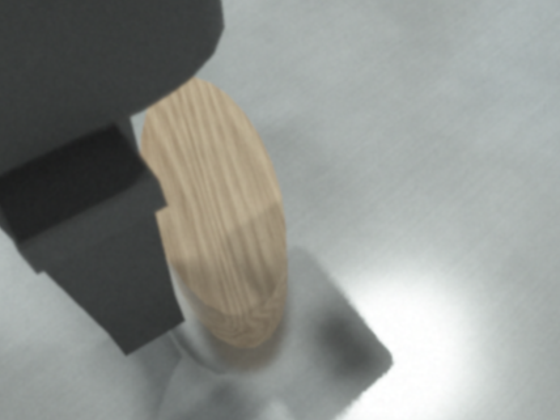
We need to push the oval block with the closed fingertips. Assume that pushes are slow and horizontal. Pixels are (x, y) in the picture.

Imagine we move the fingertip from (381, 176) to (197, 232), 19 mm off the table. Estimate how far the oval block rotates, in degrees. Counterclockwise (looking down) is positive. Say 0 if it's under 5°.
-39
